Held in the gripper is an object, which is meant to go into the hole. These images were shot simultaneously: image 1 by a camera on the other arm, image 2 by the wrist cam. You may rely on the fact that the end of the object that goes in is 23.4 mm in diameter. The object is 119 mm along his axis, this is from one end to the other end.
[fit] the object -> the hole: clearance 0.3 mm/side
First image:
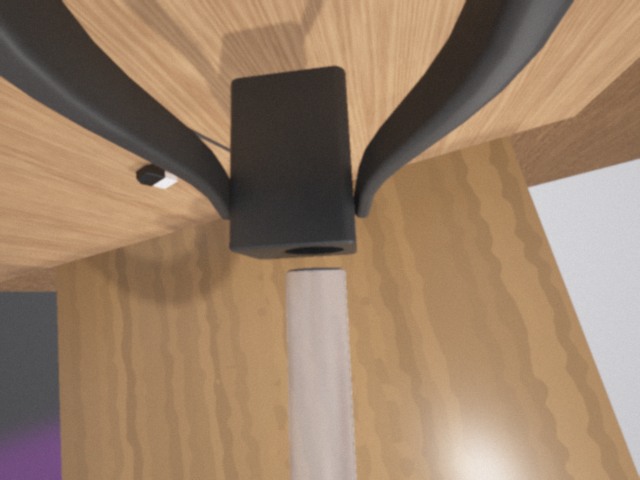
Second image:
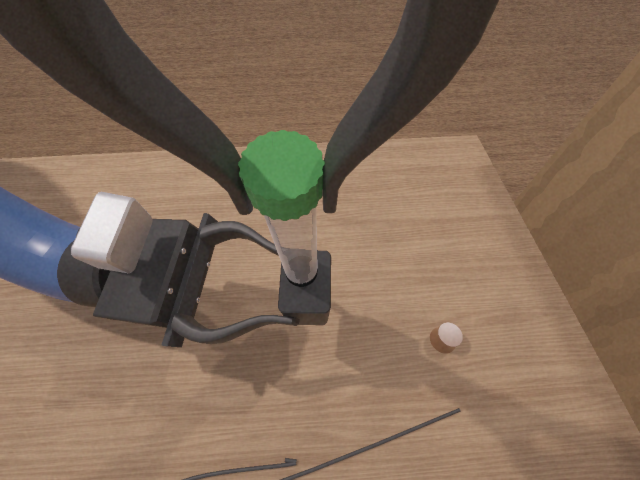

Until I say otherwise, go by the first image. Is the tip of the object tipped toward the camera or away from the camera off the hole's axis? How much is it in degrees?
0.1 deg away

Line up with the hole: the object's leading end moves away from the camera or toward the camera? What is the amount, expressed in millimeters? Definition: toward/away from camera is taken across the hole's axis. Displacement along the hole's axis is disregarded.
0 mm
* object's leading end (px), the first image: (315, 269)
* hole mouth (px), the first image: (314, 250)
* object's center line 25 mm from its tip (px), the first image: (317, 335)
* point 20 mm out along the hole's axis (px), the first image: (316, 301)
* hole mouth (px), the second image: (301, 271)
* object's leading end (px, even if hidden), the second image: (301, 267)
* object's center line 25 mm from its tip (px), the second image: (298, 256)
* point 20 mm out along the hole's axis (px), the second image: (300, 262)
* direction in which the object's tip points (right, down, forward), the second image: [-0.01, 0.39, 0.92]
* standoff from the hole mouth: 7 mm
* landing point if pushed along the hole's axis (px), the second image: (301, 270)
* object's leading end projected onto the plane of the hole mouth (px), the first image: (314, 250)
